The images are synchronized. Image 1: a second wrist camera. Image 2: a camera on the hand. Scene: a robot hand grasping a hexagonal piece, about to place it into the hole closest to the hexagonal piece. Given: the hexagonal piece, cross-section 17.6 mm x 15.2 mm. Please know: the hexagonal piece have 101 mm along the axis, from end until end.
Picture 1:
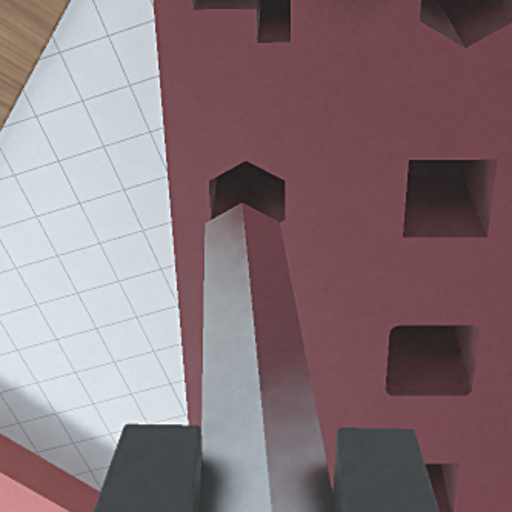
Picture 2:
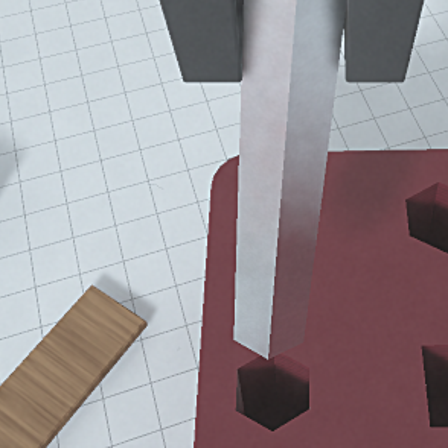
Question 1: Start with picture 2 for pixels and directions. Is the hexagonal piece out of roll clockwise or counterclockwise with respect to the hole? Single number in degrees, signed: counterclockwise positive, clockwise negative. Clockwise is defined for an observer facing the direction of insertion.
-1

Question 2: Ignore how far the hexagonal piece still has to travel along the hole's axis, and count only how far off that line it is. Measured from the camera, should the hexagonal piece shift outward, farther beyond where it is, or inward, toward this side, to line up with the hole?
Inward

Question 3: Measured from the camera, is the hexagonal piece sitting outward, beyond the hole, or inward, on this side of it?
Outward

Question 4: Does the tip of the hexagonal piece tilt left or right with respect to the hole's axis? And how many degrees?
Left, 5 degrees

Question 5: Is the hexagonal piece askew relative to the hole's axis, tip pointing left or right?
Left

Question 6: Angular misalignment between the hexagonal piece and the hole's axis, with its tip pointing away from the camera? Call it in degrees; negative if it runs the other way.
-7

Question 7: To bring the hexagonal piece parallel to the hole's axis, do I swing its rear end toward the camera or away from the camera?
Toward

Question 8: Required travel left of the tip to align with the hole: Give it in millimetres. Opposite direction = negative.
0.5

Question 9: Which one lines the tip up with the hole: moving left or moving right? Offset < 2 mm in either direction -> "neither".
neither
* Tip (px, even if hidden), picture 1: [242, 241]
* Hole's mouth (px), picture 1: [247, 200]
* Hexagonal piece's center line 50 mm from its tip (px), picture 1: [252, 361]
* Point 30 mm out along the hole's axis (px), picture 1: [241, 265]
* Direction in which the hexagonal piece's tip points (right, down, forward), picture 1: [-0.06, -0.43, 0.90]
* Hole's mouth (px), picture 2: [272, 388]
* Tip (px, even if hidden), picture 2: [269, 325]
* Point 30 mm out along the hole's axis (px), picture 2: [268, 335]
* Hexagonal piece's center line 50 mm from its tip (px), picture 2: [280, 177]
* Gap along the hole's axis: 26.8 mm
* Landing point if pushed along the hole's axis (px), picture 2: [273, 372]
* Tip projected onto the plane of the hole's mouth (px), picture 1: [247, 185]
